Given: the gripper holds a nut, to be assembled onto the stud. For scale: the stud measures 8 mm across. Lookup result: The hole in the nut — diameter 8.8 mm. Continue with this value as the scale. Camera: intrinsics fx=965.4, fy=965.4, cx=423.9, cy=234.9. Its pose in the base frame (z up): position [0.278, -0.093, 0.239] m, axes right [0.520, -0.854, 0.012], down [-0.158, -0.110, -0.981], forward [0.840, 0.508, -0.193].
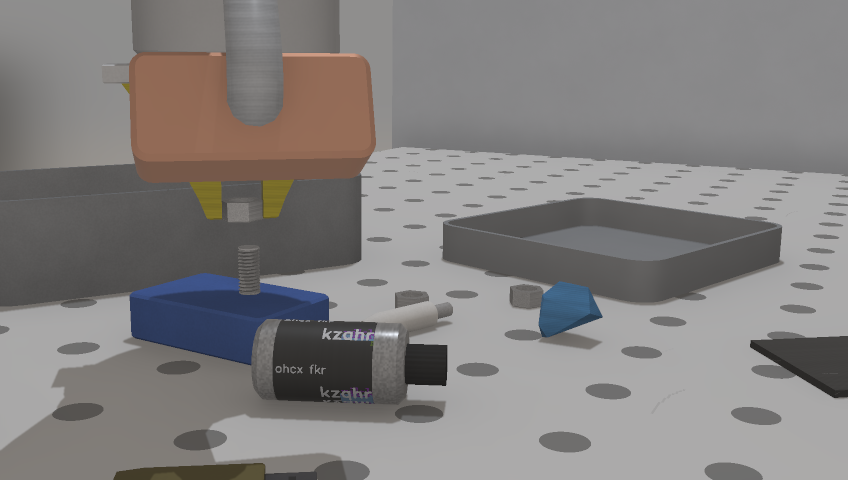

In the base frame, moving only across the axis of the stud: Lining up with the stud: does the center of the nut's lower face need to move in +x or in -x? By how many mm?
+x, 4.5 mm

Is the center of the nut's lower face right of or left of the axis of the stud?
Left

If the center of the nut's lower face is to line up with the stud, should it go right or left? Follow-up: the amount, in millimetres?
Right, 1.9 mm

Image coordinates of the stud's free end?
[248, 246]

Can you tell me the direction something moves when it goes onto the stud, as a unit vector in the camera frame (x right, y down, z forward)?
[-0.01, 0.98, 0.19]

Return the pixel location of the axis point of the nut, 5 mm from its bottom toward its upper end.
[241, 205]

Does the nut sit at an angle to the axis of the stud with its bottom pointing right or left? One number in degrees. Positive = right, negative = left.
1

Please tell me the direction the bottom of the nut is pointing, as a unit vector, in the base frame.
[0.01, -0.02, -1.00]

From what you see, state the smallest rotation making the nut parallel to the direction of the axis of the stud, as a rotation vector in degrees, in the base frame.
[1, 1, 0]

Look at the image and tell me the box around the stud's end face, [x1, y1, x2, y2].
[237, 244, 259, 249]

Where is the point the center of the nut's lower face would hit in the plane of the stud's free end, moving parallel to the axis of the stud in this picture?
[243, 249]

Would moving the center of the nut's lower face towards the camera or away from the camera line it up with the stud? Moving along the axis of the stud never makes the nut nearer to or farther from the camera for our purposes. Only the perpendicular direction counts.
Away

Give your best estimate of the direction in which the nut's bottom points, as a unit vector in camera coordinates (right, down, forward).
[0.01, 0.98, 0.20]

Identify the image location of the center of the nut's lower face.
[242, 219]
